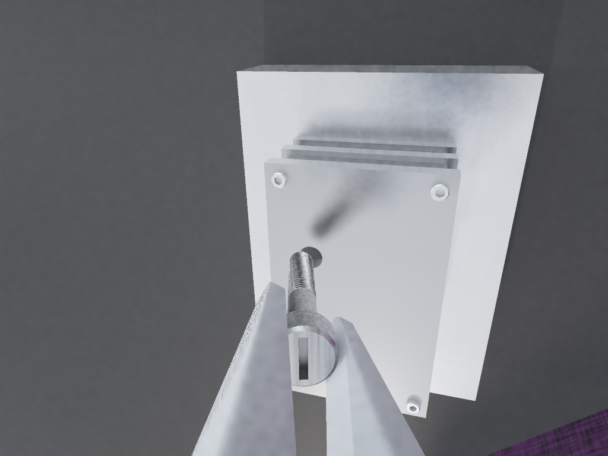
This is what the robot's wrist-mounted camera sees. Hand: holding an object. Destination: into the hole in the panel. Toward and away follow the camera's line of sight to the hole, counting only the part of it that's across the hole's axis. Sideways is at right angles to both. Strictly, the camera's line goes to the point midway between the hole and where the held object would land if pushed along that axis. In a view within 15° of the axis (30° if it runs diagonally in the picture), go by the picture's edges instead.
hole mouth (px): (310, 257)
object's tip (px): (301, 261)
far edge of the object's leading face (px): (296, 271)
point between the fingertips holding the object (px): (305, 310)
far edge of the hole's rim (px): (305, 266)
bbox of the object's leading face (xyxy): [289, 251, 312, 272]
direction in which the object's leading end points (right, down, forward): [-0.02, -0.30, 0.96]
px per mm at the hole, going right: 2.7
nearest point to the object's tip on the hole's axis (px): (301, 273)
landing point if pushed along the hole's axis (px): (310, 245)
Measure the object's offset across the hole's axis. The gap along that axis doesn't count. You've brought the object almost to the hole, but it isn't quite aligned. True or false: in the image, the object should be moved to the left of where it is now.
False
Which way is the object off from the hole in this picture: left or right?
left
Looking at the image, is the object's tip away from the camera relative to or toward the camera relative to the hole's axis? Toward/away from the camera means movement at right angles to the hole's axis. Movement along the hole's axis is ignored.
toward
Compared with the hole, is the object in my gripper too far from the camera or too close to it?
It's too close to the camera.
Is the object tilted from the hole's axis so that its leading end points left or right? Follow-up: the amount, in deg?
left, 11 degrees
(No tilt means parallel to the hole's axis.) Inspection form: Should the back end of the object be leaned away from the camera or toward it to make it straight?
The back end should be leaned 15° away from the camera.
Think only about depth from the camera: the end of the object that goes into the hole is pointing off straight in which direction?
Away from the camera
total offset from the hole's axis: 5 mm
